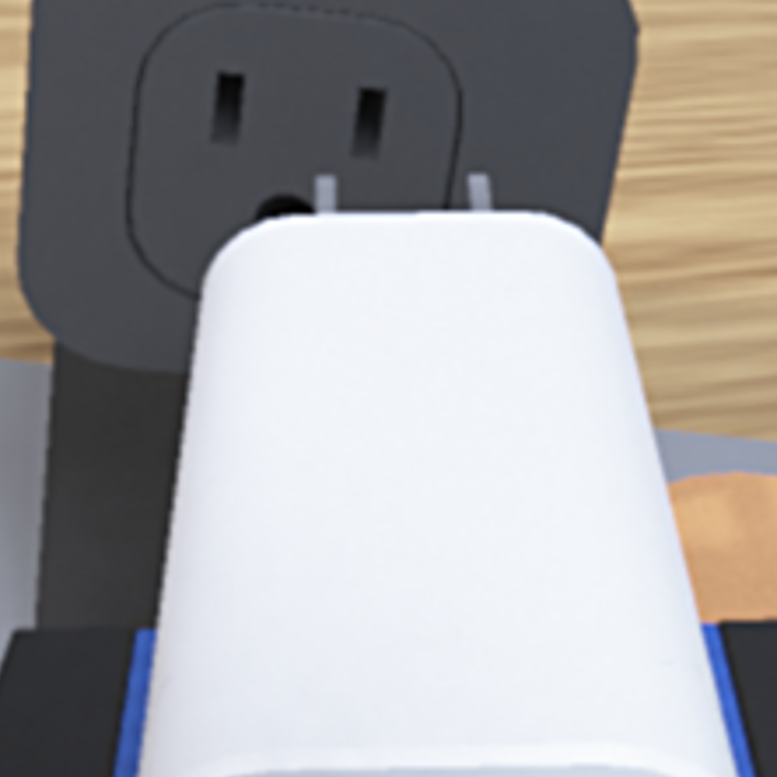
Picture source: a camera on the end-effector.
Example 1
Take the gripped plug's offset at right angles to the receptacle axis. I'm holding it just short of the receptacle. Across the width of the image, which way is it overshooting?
To the right.
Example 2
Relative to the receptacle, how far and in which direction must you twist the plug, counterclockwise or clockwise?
Twist it 7.7° clockwise.
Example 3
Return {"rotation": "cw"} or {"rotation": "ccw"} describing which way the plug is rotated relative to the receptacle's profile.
{"rotation": "ccw"}
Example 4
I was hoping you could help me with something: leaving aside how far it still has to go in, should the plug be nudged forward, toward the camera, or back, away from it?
forward
